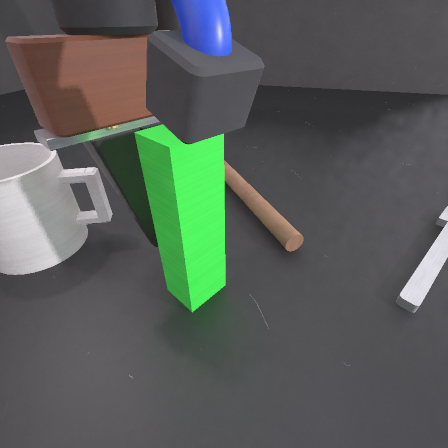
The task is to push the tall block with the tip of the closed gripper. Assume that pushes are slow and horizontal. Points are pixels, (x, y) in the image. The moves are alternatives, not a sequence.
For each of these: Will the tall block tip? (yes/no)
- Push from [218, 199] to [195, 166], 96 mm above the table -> yes
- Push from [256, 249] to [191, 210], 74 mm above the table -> yes
